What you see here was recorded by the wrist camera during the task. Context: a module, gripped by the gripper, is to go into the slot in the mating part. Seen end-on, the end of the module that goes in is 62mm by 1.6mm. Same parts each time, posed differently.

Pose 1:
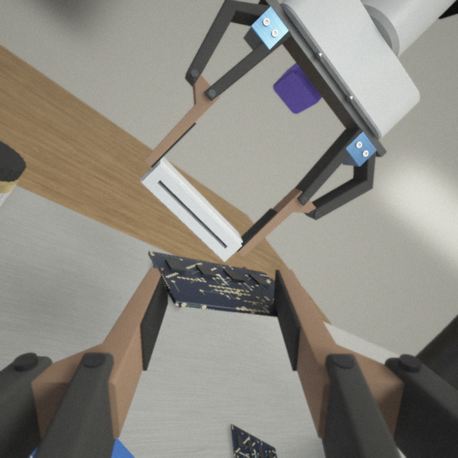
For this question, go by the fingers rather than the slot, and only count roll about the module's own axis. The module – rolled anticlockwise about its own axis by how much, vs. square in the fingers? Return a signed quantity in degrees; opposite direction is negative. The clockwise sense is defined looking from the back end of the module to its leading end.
-18.9
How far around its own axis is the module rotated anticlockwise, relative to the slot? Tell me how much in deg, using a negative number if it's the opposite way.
+27.4
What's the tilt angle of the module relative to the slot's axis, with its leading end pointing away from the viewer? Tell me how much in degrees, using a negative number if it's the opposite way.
-2.8
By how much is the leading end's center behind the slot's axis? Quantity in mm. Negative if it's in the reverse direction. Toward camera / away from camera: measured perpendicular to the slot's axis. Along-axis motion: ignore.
+7.8
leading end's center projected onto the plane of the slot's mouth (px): [204, 226]

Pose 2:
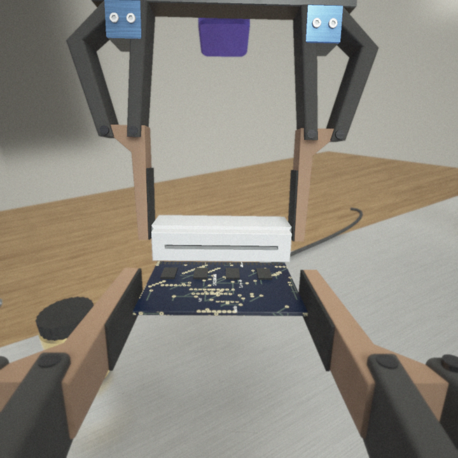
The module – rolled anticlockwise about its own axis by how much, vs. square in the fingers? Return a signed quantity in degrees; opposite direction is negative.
0.0
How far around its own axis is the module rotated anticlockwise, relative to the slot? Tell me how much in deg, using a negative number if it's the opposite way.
0.0
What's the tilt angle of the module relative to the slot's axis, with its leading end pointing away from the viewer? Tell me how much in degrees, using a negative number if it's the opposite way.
0.0
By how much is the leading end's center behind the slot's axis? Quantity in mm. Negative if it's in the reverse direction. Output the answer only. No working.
0.0
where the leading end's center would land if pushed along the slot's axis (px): [221, 247]

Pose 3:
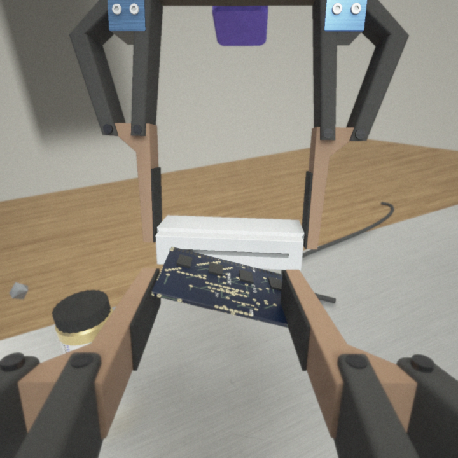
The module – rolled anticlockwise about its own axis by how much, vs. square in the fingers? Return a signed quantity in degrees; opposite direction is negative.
-14.4
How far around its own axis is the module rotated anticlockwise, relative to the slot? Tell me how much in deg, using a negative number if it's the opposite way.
-14.4
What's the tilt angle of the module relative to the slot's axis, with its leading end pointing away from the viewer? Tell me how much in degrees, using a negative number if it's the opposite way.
+2.9
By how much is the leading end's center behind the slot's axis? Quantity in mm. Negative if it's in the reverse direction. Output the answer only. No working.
-0.6
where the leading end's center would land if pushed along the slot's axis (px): [234, 253]

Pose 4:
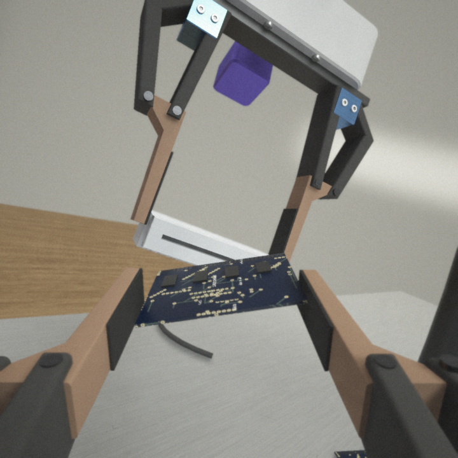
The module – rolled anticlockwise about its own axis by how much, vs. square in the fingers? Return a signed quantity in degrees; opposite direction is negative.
+9.6
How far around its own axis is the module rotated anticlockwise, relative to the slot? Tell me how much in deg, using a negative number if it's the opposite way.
+32.9
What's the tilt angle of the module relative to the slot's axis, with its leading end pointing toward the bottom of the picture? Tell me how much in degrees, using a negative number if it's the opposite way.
-8.2
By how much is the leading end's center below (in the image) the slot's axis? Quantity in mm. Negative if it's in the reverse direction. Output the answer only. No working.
+0.1
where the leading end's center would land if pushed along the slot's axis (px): [211, 256]

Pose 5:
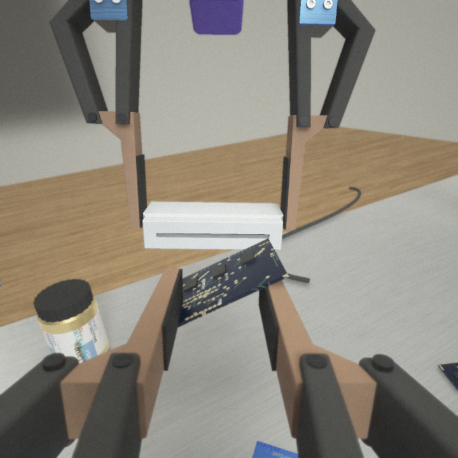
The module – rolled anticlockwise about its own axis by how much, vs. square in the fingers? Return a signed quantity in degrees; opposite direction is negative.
+26.9
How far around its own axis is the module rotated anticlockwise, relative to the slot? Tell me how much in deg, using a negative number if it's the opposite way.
+26.9
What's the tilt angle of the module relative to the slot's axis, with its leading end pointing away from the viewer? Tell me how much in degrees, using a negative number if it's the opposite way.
+7.3
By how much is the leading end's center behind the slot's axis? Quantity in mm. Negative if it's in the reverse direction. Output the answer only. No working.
+5.7
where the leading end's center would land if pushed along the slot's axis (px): [213, 245]

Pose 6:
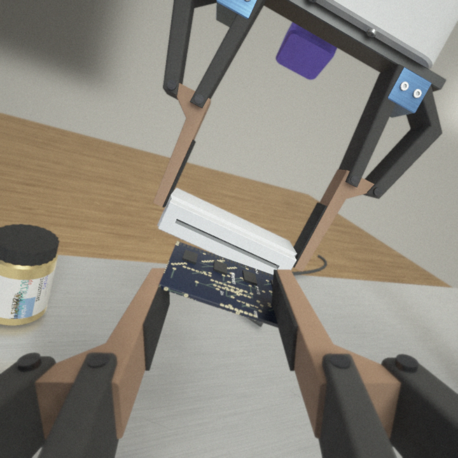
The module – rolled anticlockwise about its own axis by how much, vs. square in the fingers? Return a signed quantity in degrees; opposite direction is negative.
-20.0
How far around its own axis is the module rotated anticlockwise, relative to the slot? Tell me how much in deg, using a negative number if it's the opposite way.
+5.1
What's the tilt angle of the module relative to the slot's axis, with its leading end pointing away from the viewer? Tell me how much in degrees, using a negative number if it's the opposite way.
-0.2
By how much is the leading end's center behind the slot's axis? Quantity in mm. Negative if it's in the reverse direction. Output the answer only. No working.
+2.4
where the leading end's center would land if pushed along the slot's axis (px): [235, 248]

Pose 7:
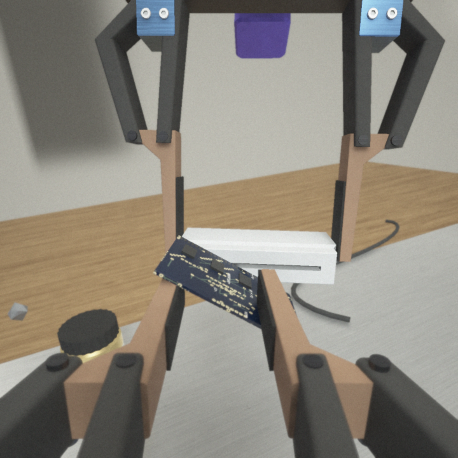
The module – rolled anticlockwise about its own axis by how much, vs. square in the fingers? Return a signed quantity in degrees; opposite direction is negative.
-27.9
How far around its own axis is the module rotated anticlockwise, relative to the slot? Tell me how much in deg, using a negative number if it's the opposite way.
-27.8
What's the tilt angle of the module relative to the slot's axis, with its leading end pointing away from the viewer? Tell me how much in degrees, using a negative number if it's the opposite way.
+1.3
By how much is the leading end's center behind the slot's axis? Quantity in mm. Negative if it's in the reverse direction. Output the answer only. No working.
-0.6
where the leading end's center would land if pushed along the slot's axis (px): [234, 264]

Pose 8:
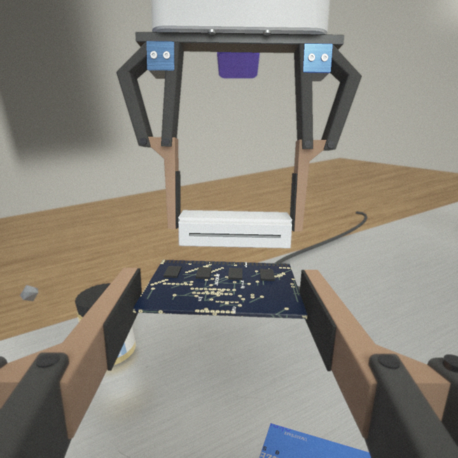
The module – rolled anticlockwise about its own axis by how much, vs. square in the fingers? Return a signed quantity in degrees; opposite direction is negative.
0.0
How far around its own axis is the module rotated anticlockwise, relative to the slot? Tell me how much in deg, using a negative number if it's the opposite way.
0.0
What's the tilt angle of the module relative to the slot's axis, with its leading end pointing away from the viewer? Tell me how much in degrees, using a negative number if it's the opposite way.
-1.3
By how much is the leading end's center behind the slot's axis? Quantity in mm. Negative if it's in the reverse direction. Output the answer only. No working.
-5.6
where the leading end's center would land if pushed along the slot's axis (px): [228, 227]
